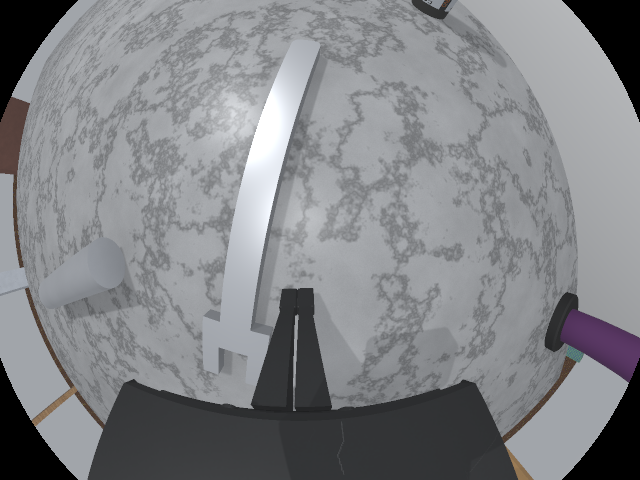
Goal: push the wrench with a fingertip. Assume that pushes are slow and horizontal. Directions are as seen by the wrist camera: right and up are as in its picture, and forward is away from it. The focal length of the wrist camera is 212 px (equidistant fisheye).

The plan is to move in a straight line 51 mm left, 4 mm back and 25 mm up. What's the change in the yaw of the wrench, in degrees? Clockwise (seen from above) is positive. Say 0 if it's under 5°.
17

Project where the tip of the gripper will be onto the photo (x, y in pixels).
(215, 250)

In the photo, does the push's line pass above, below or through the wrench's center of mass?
Below it

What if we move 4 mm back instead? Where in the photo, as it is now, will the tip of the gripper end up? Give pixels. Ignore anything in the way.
(297, 294)

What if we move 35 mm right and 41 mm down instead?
(354, 352)

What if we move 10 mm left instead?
(280, 292)
